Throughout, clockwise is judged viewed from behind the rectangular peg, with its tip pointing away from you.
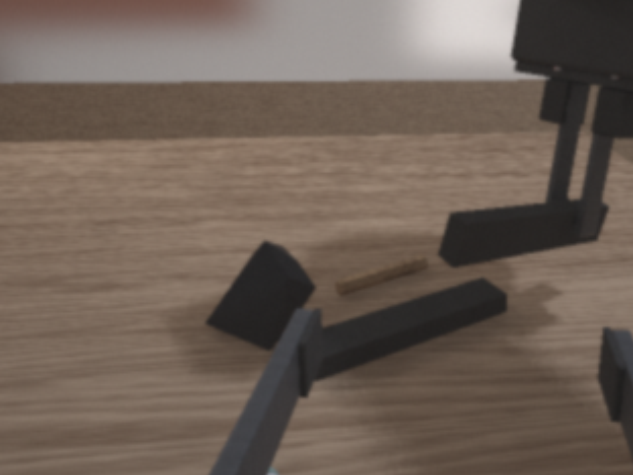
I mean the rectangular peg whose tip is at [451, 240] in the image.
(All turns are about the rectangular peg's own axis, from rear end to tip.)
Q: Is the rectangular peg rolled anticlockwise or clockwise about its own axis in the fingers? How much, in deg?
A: 9° anticlockwise
